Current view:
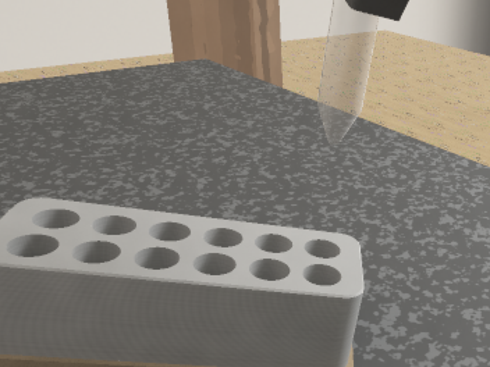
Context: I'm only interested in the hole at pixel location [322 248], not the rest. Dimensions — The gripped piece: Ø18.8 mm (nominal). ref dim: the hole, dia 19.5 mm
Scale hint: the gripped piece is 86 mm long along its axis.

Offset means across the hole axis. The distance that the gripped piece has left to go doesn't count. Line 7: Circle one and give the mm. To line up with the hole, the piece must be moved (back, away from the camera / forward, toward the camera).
Back, away from the camera, 36 mm
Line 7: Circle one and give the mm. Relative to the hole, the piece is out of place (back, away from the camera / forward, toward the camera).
Forward, toward the camera, 36 mm
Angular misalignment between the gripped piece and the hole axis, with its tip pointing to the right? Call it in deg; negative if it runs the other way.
0
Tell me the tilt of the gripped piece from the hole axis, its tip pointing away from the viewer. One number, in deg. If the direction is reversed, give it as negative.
0
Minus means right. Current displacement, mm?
4 mm
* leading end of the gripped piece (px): [333, 142]
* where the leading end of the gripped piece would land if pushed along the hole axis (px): [308, 285]
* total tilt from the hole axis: 0°
